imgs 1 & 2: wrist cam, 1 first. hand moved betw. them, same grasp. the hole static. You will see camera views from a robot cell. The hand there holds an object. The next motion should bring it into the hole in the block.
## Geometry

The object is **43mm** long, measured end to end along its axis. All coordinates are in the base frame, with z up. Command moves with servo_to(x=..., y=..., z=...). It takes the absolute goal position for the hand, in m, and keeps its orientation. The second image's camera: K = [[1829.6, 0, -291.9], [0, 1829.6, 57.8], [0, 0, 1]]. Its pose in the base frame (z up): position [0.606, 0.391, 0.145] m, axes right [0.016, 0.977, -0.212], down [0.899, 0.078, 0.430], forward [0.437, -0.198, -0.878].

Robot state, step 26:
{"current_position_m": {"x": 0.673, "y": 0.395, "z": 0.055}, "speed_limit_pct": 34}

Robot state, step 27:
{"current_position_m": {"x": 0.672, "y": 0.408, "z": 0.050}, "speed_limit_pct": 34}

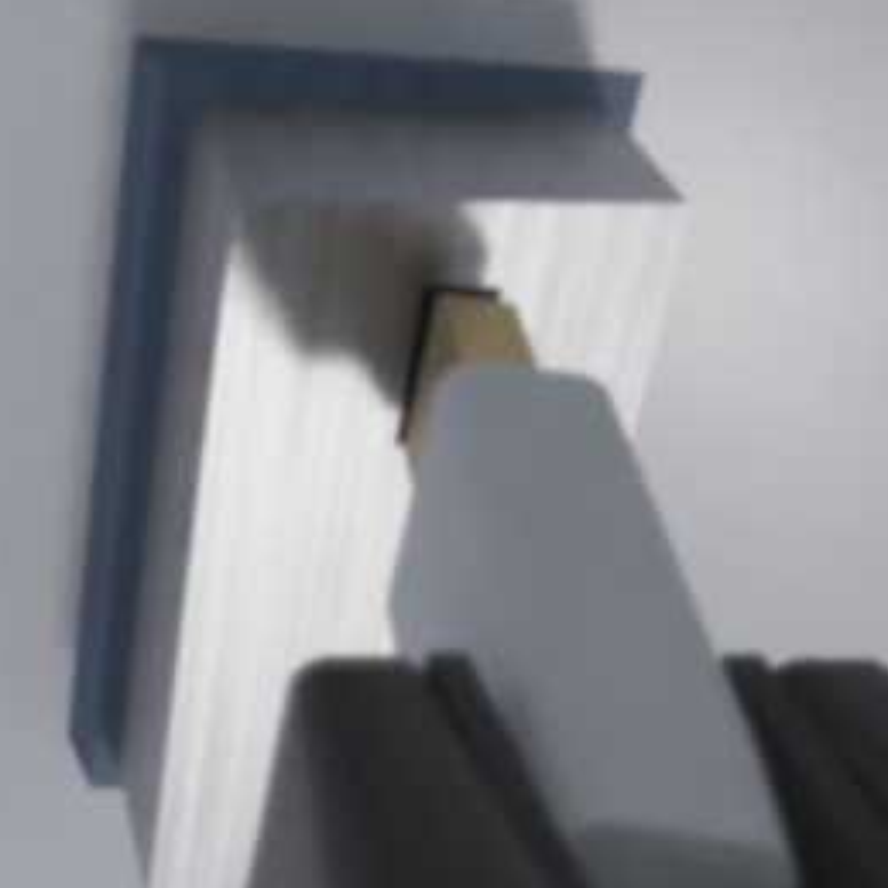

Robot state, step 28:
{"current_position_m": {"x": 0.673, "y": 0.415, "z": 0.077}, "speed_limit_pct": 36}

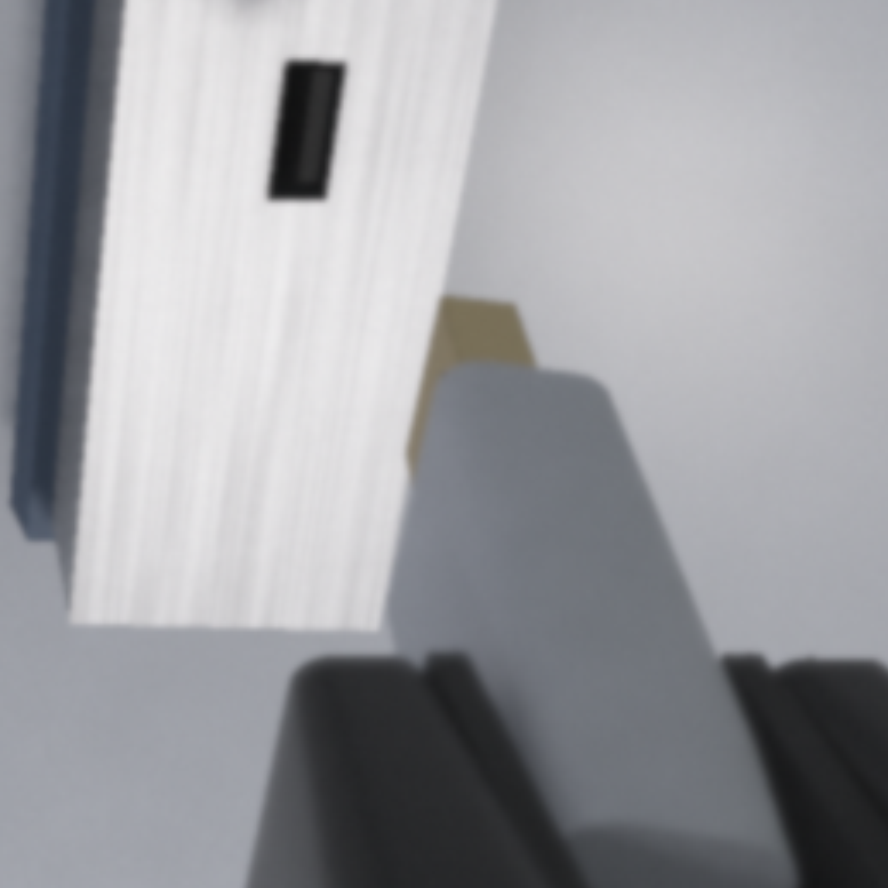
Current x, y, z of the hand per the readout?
{"x": 0.673, "y": 0.415, "z": 0.077}
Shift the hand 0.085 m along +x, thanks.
servo_to(x=0.758, y=0.415, z=0.077)
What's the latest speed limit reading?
36%
